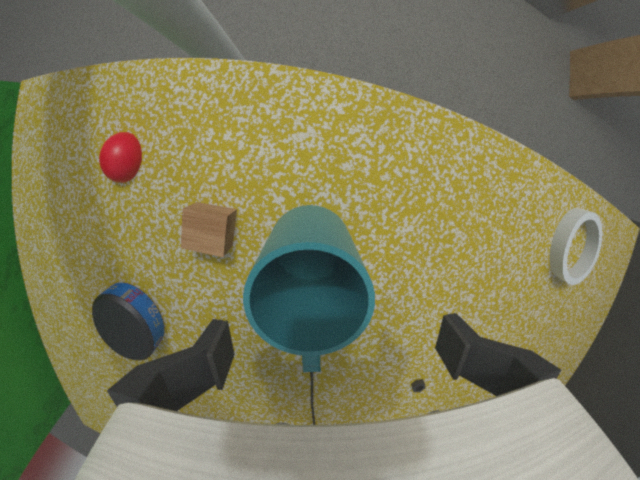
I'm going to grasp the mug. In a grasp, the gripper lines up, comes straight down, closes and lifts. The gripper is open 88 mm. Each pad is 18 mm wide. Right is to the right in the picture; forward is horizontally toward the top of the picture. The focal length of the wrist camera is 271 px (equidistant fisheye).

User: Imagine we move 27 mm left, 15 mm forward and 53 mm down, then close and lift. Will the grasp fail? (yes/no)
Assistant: yes

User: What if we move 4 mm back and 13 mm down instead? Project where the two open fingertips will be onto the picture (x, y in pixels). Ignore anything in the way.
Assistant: [239, 327] and [426, 322]

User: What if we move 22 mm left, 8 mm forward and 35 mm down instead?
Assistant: [207, 282] and [376, 282]

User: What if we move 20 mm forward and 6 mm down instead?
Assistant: [228, 288] and [441, 284]

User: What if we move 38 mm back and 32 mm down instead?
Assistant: [256, 355] and [404, 351]
